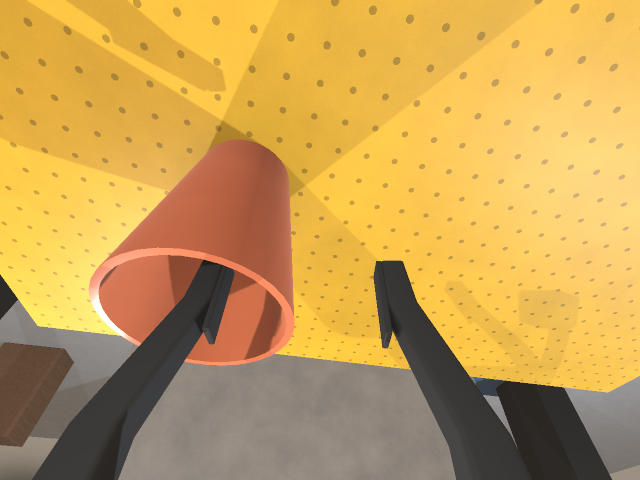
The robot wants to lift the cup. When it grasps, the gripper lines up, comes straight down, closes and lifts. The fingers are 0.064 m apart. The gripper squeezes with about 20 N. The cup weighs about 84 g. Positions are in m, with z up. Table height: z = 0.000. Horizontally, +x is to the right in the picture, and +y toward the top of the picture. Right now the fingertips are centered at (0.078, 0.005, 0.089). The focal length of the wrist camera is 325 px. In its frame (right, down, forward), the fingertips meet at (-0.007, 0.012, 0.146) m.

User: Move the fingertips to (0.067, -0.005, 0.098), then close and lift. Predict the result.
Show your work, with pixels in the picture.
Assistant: Open fingertips: (208, 295) and (350, 298)
Their height above the table: 0.098 m
Way in: clear.
The fingers overlap it by 0.011 m from their tips.
Width at the pads: 0.004 m
Once gripped, the pads press on it head-on.
Weight: about 84 g
Center of mass: (227, 231), 0.039 m horizontally from the middle of where it's gripped
The pads can hold that.
Answer: It's held firmly, and lifts cleanly.
